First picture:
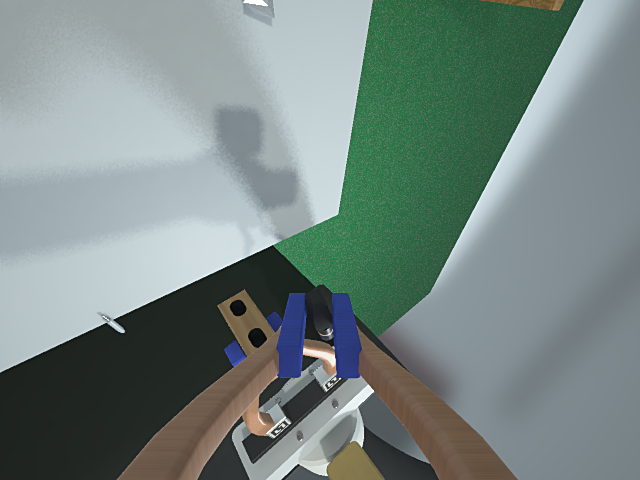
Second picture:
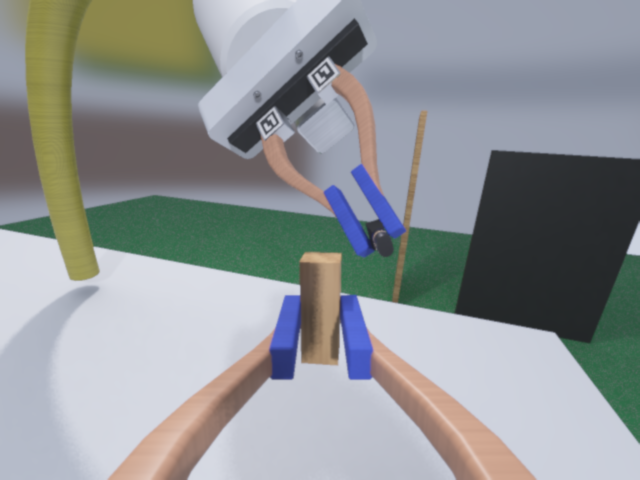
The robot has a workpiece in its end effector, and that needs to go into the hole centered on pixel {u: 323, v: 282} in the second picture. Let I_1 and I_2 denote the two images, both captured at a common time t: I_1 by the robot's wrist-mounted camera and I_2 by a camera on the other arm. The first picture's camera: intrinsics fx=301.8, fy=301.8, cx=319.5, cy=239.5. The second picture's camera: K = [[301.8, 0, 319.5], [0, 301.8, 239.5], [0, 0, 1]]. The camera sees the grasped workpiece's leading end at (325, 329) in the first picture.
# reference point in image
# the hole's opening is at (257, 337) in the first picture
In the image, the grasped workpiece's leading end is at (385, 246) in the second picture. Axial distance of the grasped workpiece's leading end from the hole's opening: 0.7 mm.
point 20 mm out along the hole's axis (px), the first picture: (246, 313)
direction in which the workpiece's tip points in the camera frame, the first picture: [0.15, 0.63, 0.76]
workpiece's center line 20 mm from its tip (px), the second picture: (376, 234)
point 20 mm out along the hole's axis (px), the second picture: (327, 269)
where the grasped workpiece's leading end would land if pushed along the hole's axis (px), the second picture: (385, 246)
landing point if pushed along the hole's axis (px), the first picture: (325, 330)
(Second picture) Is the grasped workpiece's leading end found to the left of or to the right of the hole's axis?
right
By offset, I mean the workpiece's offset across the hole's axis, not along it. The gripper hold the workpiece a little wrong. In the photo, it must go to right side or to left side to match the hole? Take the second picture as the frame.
Left side
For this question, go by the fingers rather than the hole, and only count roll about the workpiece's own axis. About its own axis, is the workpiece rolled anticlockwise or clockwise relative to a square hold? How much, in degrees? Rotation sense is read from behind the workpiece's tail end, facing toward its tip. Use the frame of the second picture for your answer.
20° anticlockwise
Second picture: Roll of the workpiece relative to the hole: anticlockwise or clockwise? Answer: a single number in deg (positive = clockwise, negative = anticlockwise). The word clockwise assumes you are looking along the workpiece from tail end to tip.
17
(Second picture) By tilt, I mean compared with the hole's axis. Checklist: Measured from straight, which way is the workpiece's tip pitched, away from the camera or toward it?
The tip is pitched 4° away from the camera.
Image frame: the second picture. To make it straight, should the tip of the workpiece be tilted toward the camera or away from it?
The tip should be tilted 4° toward the camera.
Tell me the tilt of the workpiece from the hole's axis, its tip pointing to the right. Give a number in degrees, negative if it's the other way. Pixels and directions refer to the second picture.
7
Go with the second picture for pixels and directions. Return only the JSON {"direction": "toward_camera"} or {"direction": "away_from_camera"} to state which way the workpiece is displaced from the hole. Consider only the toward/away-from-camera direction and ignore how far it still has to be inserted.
{"direction": "toward_camera"}
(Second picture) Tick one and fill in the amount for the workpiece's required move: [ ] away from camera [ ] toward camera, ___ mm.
Away from camera, 17 mm
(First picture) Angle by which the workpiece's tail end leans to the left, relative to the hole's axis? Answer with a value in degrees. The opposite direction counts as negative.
5
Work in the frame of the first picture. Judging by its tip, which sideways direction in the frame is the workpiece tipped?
Right
